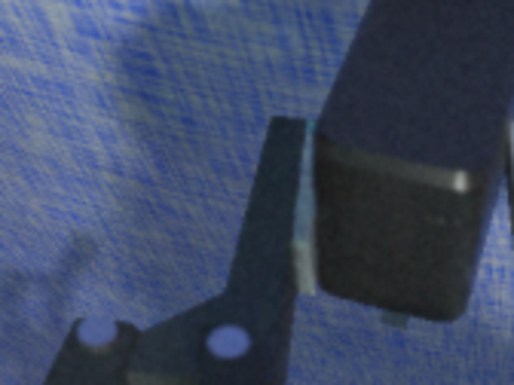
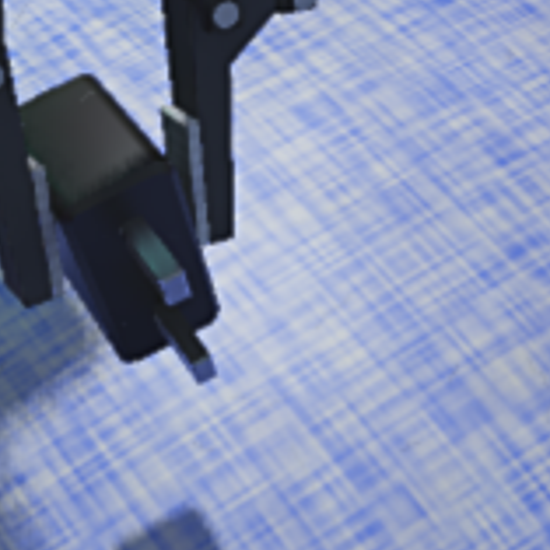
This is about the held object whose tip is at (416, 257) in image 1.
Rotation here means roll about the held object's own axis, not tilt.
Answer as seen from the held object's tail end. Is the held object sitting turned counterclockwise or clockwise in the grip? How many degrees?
clockwise, 15°
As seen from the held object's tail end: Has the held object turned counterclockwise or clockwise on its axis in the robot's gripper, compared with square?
clockwise
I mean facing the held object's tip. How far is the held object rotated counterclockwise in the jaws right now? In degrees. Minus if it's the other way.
15
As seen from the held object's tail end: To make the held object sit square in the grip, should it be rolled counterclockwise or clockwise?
counterclockwise
